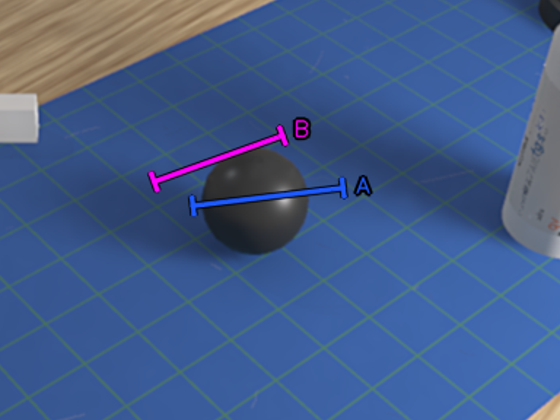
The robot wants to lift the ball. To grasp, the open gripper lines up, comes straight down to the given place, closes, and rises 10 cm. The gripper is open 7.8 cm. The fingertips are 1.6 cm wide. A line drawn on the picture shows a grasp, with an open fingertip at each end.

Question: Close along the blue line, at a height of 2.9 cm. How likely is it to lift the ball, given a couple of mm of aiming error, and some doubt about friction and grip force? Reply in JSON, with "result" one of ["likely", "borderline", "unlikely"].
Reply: {"result": "likely"}
